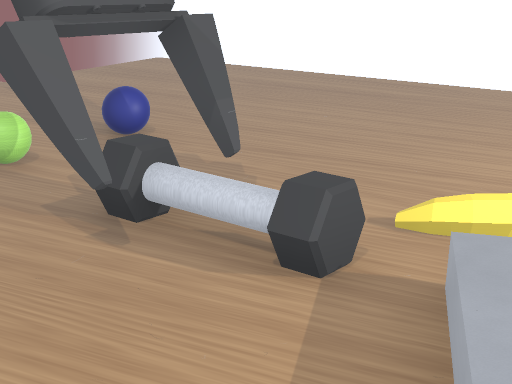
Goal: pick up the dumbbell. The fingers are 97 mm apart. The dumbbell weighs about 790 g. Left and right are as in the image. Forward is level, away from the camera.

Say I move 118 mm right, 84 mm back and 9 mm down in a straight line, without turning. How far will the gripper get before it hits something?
All the way
